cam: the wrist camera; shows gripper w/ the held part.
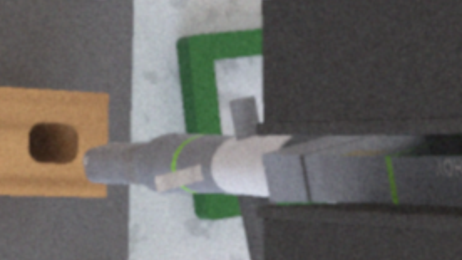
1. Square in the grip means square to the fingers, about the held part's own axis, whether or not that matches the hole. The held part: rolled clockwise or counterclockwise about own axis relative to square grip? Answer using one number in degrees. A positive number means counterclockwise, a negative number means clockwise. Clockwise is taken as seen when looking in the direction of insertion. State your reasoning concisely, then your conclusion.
Across its tip, its midline runs from x=101, y=145 to x=108, y=179
Square in the fingers, that would run from x=104, y=144 to x=104, y=180
So it's rolled about 12° counterclockwise
=> +12

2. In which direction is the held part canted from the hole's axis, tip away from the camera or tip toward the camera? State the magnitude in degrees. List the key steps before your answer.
If it were straight, the held part would be seen about 25° from end-on
It's seen about 26° from end-on
Its tail end leans 26 - 25 = 1° away from the camera, so its tip points toward the camera
=> toward, 1 deg

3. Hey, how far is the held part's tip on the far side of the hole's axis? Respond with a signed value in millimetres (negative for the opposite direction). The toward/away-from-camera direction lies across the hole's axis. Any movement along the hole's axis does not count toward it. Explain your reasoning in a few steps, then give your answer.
Tip at x=104, y=162, hole at x=53, y=143
Gap along the axis ≈ 5.6 mm
Pushed straight in, it lands at x=82, y=162
Its miss has a component of 28.2 px away from the camera
Scale that way ≈ 8.4 px/mm
Offset = 28.2 / 8.4 = 3.4 mm
=> +3.4

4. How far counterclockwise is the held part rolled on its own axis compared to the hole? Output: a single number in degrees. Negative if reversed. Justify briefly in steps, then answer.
Across its tip, its midline runs from x=101, y=145 to x=108, y=179
Matched to the hole, that would run from x=105, y=144 to x=104, y=180
So it's rolled about 15° counterclockwise
=> +15

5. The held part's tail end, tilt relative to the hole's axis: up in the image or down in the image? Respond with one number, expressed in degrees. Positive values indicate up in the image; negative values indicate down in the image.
-1

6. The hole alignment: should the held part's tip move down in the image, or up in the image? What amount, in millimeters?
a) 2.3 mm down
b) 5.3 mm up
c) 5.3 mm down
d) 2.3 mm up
d
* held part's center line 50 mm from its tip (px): x=385, y=166
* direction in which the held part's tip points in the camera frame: [-0.52, -0.05, 0.85]
